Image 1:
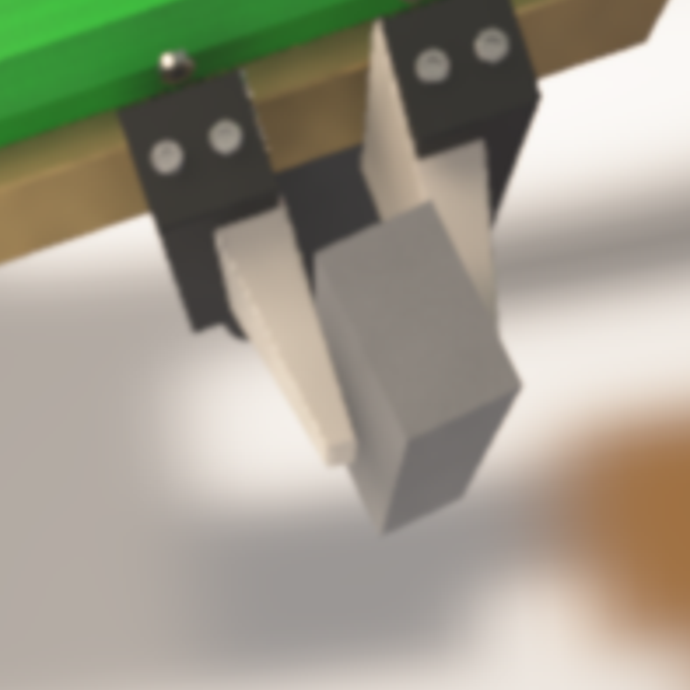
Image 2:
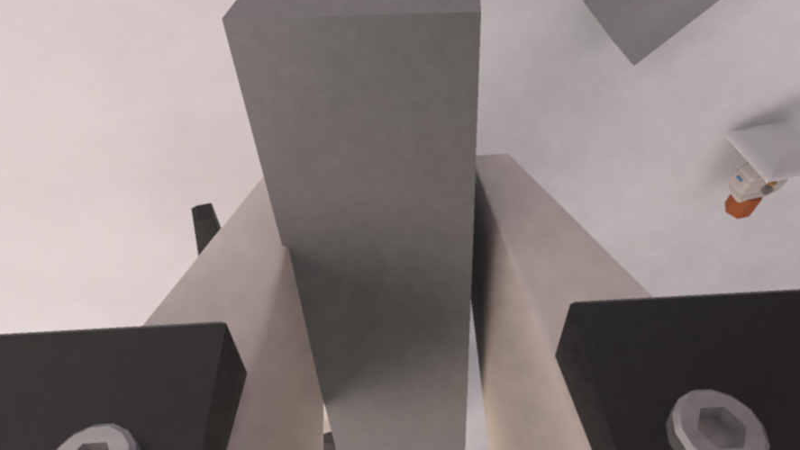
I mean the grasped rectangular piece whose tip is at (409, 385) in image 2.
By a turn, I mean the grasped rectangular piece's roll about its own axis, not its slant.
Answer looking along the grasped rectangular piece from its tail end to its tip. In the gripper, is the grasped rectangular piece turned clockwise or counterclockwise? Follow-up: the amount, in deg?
7° clockwise
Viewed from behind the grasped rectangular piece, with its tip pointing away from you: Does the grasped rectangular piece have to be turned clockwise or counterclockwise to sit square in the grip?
Counterclockwise
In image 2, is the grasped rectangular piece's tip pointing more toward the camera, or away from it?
Away
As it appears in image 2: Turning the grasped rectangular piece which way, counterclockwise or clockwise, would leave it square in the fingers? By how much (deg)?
7° counterclockwise
